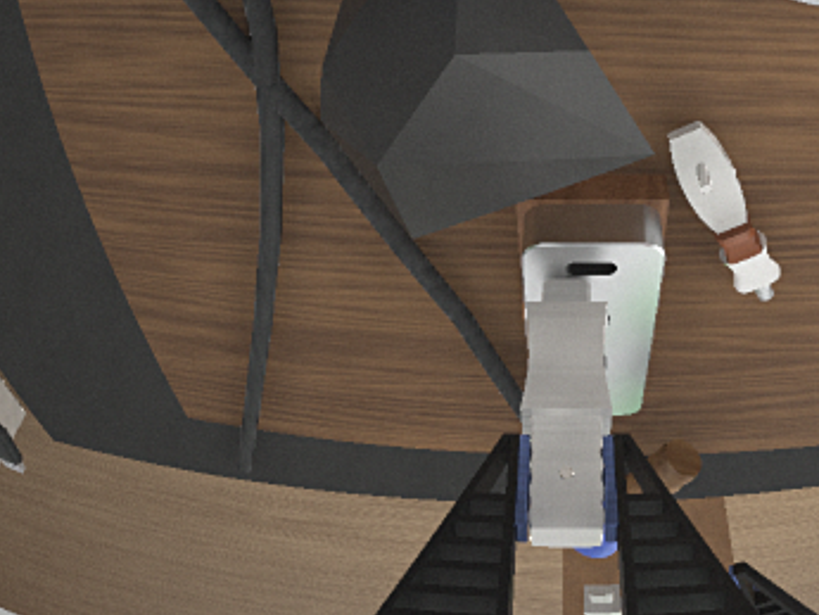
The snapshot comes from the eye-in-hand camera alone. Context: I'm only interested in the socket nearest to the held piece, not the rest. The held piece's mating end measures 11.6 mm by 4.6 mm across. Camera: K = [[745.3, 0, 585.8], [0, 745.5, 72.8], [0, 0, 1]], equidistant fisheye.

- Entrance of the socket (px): (591, 268)
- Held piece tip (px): (566, 284)
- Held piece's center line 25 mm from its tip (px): (566, 372)
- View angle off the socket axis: 50.7°
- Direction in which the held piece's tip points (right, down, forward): [-0.02, -0.56, 0.83]
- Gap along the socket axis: 1.2 mm
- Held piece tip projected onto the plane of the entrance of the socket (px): (566, 280)
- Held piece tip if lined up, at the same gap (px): (591, 272)
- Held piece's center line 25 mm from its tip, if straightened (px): (566, 374)
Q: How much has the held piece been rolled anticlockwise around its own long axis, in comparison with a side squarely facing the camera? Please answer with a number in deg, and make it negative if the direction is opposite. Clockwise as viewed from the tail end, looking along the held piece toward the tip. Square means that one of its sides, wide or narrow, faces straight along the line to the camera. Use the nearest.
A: 0.0
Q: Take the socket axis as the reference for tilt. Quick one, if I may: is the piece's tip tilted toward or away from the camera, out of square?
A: Away
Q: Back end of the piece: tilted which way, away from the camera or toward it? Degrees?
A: Toward the camera, 1.9°
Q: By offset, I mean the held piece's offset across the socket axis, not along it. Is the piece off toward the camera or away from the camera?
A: away from the camera
